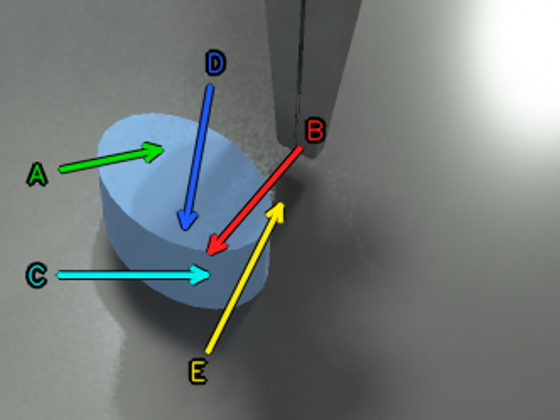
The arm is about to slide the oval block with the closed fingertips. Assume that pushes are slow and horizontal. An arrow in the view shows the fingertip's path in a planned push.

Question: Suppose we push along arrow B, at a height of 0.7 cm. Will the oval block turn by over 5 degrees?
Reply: Yes
